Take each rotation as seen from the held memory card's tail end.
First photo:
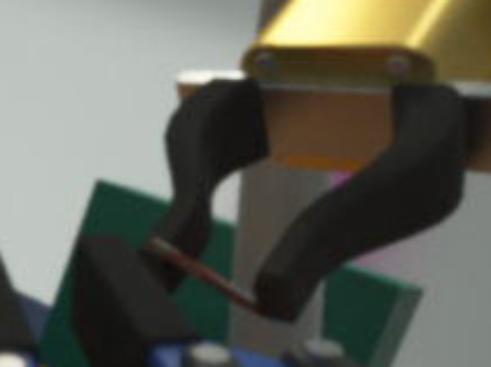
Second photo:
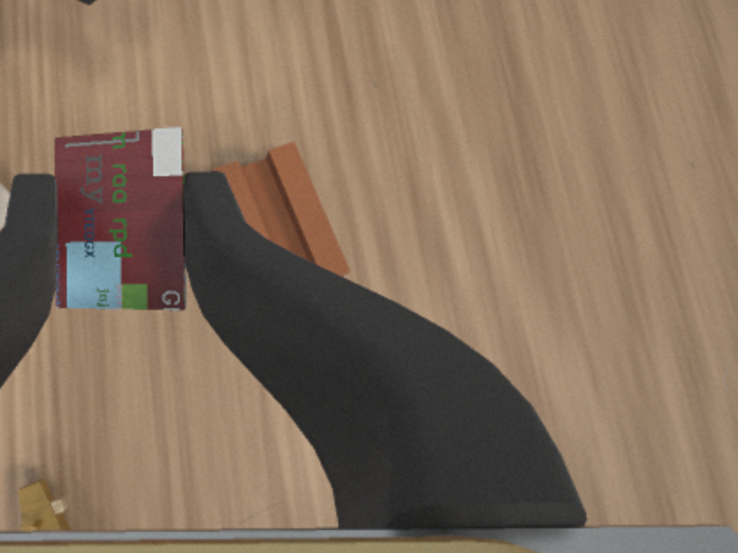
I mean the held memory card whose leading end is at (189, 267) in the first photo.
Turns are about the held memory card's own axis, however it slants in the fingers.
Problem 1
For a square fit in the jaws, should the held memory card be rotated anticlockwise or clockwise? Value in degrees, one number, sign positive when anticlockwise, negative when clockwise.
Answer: -20
